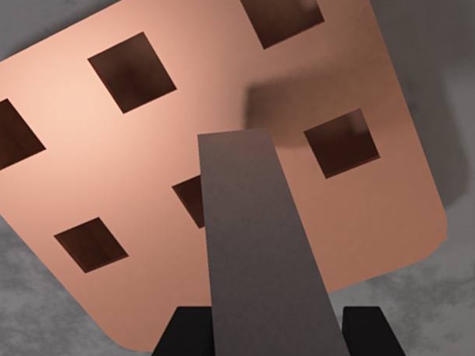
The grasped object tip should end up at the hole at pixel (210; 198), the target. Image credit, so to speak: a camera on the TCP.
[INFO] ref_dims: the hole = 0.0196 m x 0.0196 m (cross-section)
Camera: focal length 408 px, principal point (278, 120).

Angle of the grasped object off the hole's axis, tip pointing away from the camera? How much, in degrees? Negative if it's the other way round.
-5
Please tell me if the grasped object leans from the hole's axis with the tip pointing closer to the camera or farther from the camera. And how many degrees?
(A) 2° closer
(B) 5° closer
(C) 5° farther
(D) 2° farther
B
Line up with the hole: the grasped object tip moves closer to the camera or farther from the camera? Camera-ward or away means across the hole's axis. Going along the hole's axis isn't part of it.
Farther
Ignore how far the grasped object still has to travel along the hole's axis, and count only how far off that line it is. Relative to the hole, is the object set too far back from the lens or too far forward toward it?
Too far forward toward the lens, 26.2 mm.
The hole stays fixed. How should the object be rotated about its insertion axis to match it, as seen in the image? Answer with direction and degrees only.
counterclockwise 25 degrees
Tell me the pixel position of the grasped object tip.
(234, 159)
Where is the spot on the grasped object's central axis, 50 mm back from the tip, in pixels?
(267, 320)
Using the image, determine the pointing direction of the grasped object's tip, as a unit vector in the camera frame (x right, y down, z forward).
[-0.21, -0.51, 0.84]
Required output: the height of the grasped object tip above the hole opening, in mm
16.6 mm
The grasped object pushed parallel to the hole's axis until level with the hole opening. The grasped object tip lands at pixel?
(238, 134)
